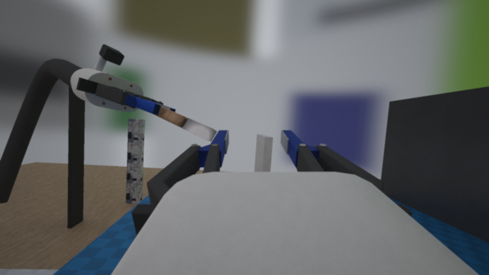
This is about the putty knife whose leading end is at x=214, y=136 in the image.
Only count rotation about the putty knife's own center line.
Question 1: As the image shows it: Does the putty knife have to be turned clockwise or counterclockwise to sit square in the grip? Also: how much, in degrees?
Counterclockwise, 18°
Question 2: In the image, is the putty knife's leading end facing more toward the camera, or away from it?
Toward
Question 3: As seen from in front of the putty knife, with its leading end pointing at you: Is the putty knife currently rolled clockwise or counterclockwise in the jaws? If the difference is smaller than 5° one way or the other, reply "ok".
Clockwise
